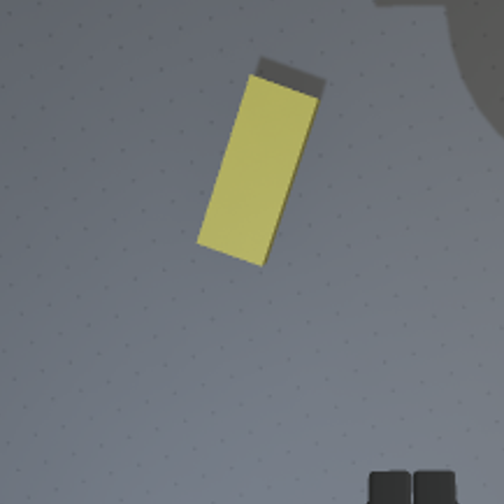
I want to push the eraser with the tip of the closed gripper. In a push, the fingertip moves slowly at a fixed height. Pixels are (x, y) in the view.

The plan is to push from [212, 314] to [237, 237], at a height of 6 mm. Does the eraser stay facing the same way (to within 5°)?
Yes

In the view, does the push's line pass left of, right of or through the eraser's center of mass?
Through it

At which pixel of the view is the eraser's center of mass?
[258, 171]

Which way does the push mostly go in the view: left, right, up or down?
up
